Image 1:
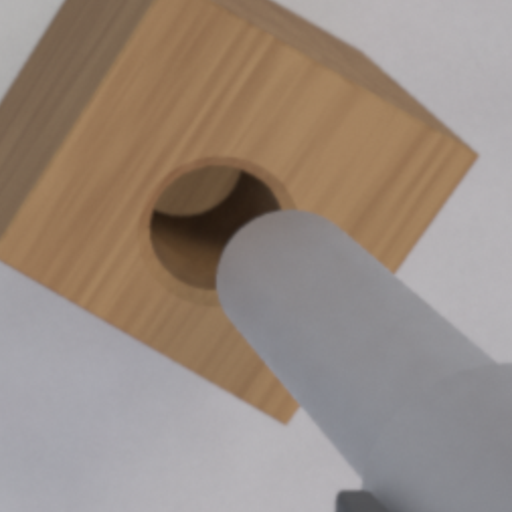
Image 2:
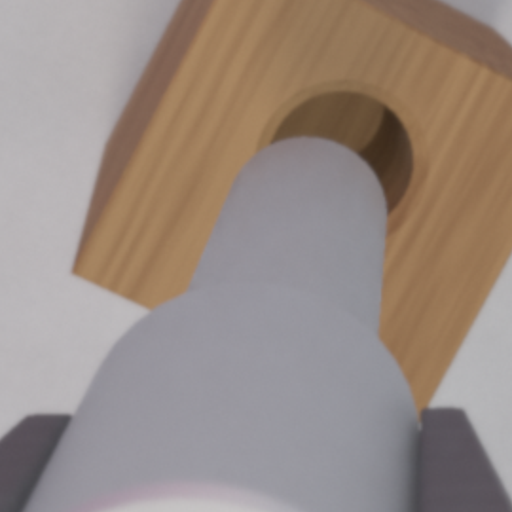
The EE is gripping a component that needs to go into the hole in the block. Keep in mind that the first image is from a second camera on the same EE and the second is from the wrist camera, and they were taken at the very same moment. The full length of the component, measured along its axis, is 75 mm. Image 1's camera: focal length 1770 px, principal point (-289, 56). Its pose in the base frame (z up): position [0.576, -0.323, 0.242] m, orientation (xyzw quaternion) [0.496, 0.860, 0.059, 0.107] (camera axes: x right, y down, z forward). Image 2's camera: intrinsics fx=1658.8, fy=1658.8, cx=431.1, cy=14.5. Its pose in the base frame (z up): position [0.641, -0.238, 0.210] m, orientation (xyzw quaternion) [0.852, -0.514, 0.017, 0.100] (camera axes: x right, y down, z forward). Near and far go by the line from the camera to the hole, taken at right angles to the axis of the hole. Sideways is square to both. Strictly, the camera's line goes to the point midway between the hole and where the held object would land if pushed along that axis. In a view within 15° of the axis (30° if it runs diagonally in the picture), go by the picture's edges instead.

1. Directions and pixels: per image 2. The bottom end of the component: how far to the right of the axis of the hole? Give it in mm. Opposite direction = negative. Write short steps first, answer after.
Tip at (306, 215), hole at (342, 166)
Gap along the axis ≈ 15.4 mm
Pushed straight in, it lands at (297, 171)
Its miss has a component of 45.1 px to the left
Scale that way ≈ 10.37 px/mm
Offset = 45.1 / 10.37 = 4.3 mm
=> -4.3

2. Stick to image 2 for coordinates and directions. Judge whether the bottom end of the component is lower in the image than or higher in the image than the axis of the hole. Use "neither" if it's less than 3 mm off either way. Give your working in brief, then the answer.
Tip at (306, 215), hole at (342, 166)
Gap along the axis ≈ 15.4 mm
Pushed straight in, it lands at (297, 171)
Its miss has a component of 4.2 px toward the bottom of the picture
Scale that way ≈ 10.09 px/mm
Offset = 4.2 / 10.09 = 0.4 mm
=> neither

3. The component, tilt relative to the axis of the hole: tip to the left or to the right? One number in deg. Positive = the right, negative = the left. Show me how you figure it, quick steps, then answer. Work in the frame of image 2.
Tip at (306, 215)
50 mm back along its center line: (246, 460)
If it were straight, that would be at (356, 450)
The difference has a component of 109.7 px to the left
At about 17.42 px/mm, that's 109.7 / 17.42 = 6.3 mm
Its rear end leans asin(6.3 / 50) = 7° that way, so its tip points to the right
=> +7

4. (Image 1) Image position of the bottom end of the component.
(287, 277)

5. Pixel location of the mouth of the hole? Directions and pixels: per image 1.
(218, 232)

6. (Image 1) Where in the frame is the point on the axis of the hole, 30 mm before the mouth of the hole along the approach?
(268, 331)

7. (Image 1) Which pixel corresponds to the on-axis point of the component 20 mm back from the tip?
(360, 351)

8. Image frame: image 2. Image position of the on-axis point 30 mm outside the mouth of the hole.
(372, 258)

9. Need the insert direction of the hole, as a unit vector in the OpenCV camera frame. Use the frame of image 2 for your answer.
[-0.13, -0.15, 0.98]

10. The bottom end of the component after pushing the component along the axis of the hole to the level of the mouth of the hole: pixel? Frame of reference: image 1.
(260, 230)
